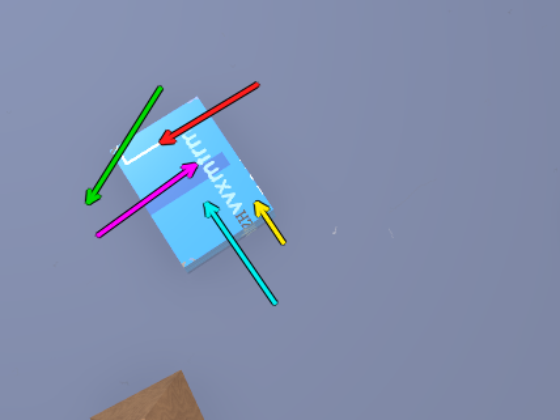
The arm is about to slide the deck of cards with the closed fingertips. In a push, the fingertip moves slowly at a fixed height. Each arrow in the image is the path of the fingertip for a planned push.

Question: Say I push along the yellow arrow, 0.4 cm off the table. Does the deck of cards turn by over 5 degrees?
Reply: Yes

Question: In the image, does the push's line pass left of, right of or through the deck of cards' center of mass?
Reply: Right of it

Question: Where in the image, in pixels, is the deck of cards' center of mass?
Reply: (192, 183)

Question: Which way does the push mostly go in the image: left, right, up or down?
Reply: up

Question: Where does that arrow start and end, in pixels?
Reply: From (283, 242) to (256, 203)
